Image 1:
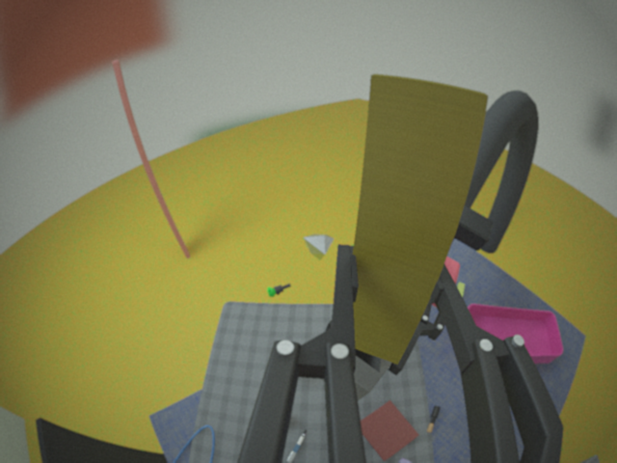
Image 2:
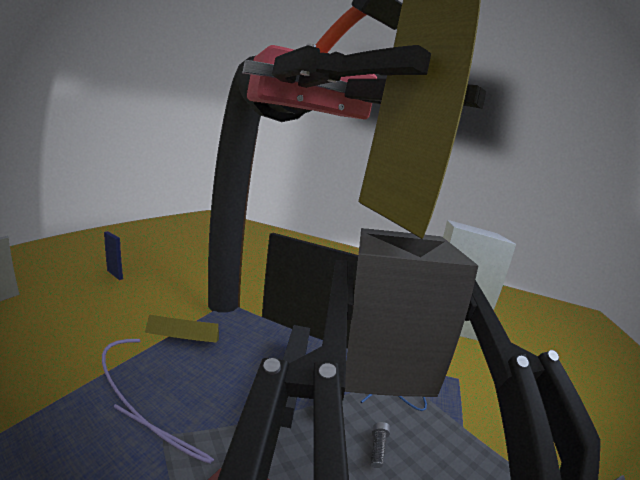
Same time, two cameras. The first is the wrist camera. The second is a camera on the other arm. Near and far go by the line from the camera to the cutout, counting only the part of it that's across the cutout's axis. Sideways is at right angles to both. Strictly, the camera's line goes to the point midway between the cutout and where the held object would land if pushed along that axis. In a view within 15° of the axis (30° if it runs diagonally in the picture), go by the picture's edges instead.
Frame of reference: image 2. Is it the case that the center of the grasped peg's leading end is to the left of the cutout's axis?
Yes
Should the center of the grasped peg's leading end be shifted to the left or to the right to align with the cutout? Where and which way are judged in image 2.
Right
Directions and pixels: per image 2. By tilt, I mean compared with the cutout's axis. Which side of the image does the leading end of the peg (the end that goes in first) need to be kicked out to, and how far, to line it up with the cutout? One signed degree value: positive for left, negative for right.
-10°
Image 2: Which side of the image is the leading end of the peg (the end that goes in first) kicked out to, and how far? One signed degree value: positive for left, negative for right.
10°
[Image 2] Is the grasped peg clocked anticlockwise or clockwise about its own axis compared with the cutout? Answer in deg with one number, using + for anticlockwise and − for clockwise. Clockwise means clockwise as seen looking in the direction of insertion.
13
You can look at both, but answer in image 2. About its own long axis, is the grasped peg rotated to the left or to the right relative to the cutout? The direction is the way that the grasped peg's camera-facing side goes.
Right
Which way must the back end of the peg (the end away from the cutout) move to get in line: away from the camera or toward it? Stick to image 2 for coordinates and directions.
Away from the camera
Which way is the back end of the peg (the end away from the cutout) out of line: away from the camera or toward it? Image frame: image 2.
Toward it
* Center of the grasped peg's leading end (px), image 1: (374, 340)
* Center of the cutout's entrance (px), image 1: (365, 342)
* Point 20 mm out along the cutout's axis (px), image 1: (371, 330)
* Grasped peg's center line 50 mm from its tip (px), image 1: (392, 282)
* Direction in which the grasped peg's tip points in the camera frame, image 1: [-0.03, 0.84, 0.54]
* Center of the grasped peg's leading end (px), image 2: (403, 218)
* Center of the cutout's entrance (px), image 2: (410, 242)
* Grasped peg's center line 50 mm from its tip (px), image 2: (434, 104)
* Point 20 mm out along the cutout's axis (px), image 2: (415, 197)
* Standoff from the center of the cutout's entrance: 10.3 mm
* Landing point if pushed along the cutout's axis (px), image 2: (401, 241)
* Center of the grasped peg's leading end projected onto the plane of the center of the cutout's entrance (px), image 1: (370, 346)
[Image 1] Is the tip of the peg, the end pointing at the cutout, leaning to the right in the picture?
Yes
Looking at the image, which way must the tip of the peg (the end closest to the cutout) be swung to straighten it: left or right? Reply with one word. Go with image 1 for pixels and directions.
left
